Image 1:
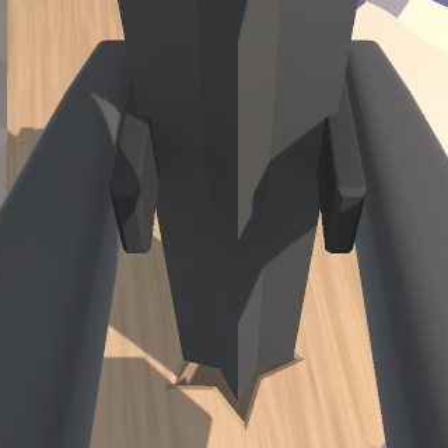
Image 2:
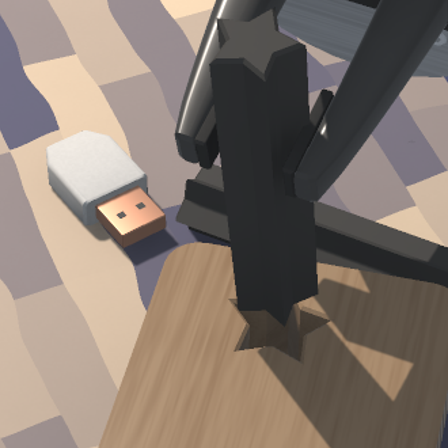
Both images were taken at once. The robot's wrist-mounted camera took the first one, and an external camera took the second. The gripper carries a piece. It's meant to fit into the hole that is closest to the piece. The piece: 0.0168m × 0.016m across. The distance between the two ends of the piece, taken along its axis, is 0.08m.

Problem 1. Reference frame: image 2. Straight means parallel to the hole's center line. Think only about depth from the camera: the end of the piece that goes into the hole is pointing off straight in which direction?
Away from the camera
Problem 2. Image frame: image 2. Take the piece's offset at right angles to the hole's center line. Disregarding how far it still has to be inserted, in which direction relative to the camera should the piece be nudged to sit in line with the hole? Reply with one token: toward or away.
toward
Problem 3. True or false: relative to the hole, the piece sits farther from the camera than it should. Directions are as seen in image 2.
True
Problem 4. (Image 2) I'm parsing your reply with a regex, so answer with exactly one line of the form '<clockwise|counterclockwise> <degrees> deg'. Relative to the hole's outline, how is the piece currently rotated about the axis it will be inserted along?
clockwise 11 deg
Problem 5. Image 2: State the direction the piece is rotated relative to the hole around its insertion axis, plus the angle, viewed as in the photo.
clockwise, 11°
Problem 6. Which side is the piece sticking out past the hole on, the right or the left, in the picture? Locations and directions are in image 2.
left
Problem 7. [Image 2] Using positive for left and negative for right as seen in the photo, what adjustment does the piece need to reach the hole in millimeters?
-0.8 mm
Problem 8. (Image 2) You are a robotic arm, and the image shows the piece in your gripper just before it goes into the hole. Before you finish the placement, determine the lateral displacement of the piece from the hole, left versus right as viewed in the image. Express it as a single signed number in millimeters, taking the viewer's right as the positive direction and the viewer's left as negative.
-0.8 mm
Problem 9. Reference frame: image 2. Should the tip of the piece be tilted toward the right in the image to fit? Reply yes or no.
no
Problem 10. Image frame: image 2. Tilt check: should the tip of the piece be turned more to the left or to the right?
left
